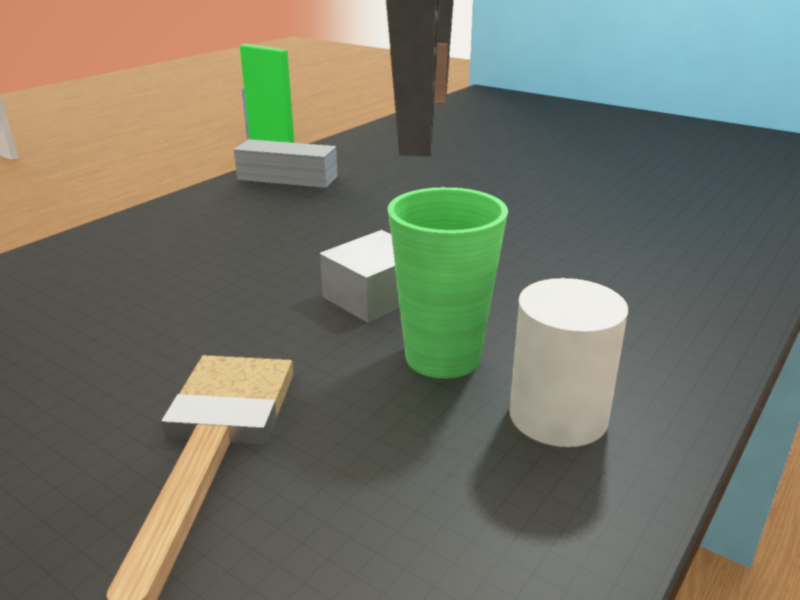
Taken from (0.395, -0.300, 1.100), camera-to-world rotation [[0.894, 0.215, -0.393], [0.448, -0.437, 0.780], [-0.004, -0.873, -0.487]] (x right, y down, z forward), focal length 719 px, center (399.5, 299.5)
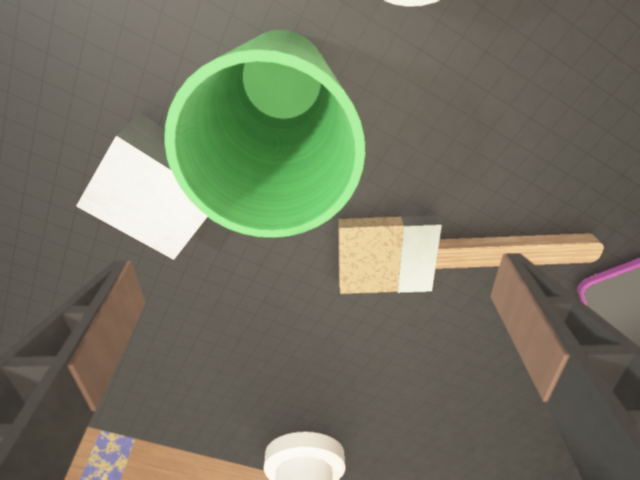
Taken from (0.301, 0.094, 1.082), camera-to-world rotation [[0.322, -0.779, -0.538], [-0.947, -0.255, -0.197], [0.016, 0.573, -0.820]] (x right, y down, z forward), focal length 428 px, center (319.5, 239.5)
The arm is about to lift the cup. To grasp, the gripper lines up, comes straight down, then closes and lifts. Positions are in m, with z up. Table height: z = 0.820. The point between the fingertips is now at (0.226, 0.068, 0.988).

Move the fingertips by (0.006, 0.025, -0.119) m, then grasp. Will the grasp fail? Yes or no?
No

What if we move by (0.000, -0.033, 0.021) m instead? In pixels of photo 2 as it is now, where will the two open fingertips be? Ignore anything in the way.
(242, 366) and (634, 358)

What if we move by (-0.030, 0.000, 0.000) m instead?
(130, 349) and (445, 343)

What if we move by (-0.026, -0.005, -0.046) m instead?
(182, 258) and (432, 253)
